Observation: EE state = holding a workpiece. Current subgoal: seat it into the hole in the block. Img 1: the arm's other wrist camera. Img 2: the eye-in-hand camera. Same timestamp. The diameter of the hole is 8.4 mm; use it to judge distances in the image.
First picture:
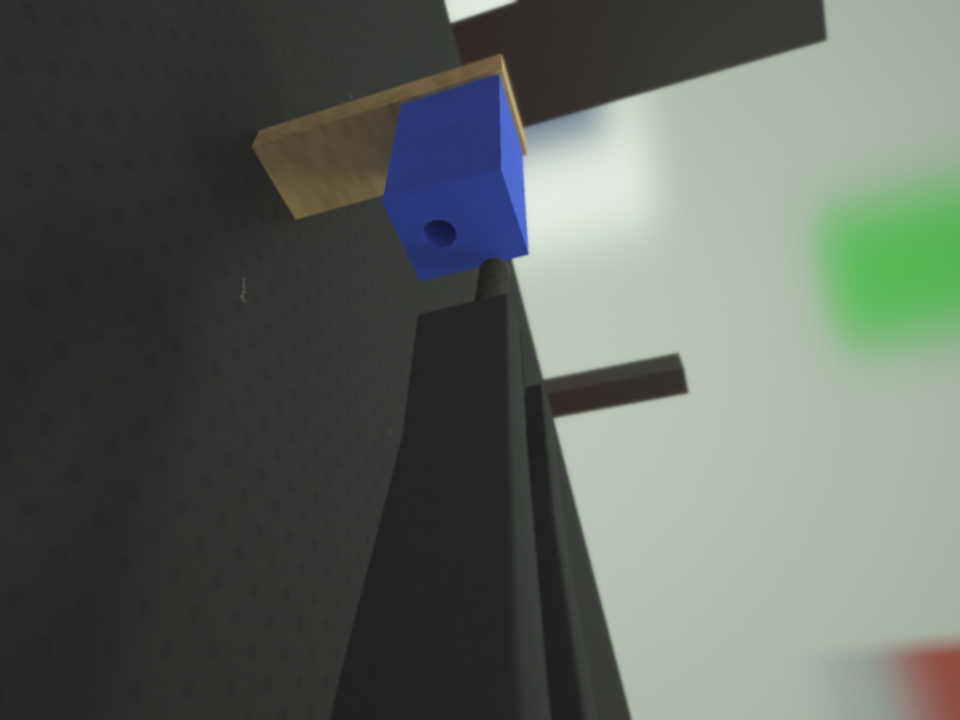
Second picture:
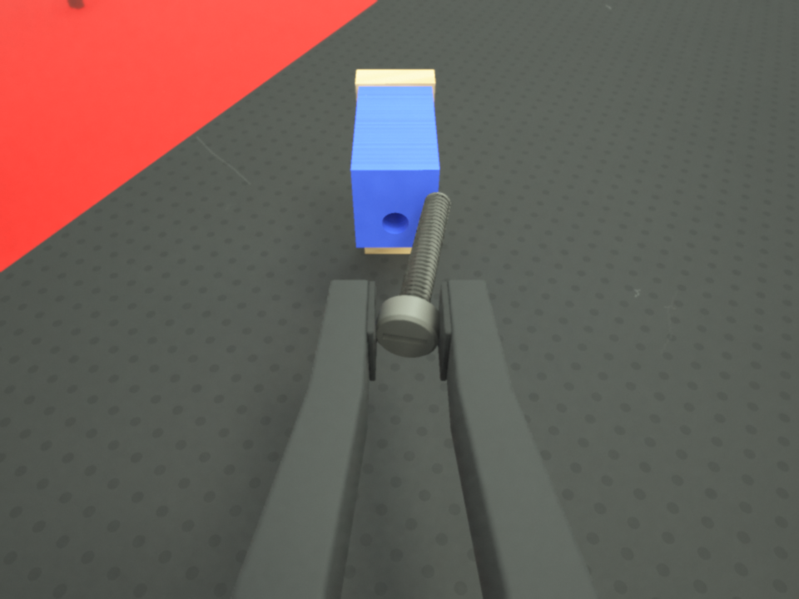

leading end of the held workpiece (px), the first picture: (494, 270)
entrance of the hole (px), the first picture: (439, 234)
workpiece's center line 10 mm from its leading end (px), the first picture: (492, 290)
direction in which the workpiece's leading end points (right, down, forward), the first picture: [0.07, -0.59, 0.81]
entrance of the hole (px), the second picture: (395, 223)
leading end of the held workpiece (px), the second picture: (437, 202)
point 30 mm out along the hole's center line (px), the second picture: (395, 293)
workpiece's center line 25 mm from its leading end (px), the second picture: (424, 259)
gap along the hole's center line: 3.3 mm
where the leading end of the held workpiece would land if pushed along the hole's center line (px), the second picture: (437, 195)
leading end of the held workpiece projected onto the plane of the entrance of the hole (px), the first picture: (494, 262)
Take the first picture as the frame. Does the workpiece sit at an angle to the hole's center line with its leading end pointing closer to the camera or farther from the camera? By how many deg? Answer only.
10° farther
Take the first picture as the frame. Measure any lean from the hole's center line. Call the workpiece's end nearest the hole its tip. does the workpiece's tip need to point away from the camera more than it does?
no
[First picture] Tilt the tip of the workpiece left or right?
Left
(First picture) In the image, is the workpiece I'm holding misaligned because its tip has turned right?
Yes
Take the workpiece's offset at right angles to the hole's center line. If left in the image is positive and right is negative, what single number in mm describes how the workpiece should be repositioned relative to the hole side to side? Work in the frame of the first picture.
+14.1 mm
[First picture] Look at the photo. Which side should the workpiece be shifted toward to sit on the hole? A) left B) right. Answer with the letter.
A
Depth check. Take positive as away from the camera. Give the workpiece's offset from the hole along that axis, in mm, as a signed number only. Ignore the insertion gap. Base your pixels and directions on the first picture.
+8.1
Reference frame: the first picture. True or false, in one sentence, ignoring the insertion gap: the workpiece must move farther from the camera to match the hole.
False, it must not move farther from the camera.
